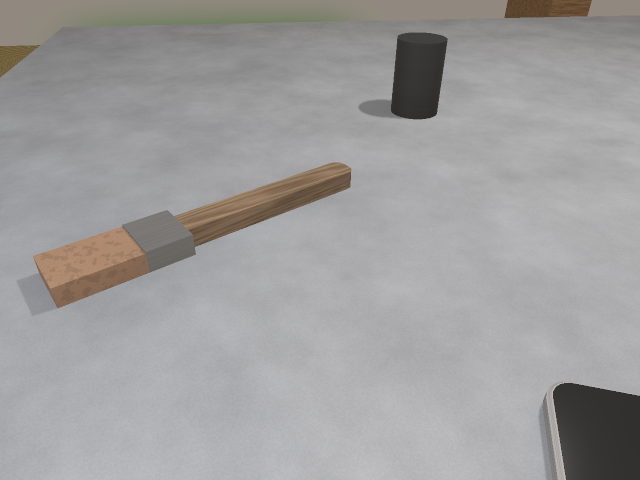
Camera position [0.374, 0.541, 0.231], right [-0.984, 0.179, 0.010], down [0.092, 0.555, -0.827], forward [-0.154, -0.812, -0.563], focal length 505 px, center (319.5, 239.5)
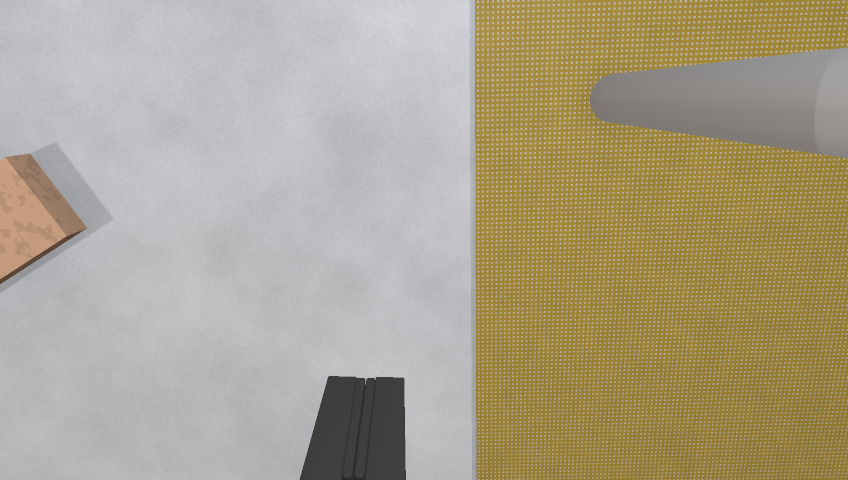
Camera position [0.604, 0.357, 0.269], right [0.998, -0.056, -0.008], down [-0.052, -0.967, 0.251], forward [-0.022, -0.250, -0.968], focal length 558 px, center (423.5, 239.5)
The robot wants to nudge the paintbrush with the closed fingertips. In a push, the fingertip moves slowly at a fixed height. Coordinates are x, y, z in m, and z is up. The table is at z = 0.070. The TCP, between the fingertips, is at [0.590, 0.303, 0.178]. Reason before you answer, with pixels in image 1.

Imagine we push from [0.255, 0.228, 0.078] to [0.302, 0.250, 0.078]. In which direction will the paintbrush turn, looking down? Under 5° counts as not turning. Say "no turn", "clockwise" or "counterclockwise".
Center of mass: [200, 225]
Path: [403, 157] to [345, 176]
The line of the push goes through the center of mass.
That leaves almost no lever to turn it.
Answer: no turn
